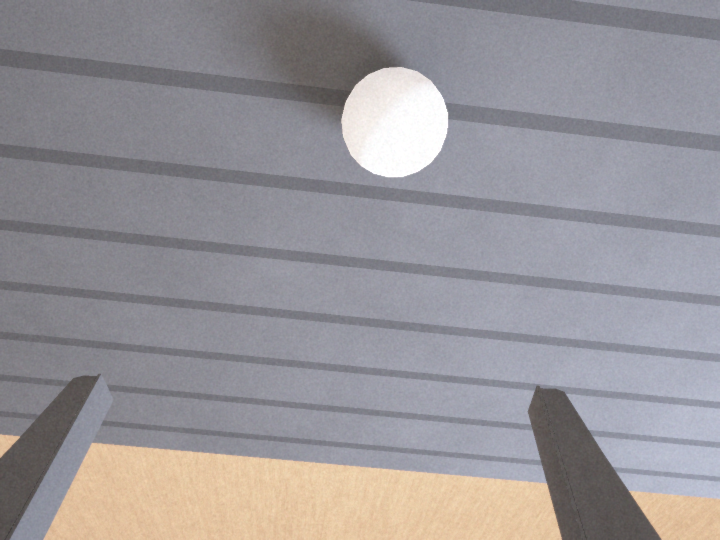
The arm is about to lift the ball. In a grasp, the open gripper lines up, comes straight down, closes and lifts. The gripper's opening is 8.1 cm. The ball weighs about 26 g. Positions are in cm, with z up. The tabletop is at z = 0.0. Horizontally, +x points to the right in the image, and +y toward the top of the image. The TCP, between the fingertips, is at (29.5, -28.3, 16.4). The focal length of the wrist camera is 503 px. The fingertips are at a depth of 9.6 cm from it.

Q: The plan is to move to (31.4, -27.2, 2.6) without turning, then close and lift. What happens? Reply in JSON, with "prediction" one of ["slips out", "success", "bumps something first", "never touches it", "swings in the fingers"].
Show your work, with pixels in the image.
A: Open fingertips: (295, 84) and (503, 87)
Their height above the table: 2.6 cm
Way in: clear.
The fingers overlap it by 1.4 cm from their tips.
They meet a corner or a slope.
That's too steep for friction to hold.
Answer: {"prediction": "slips out"}
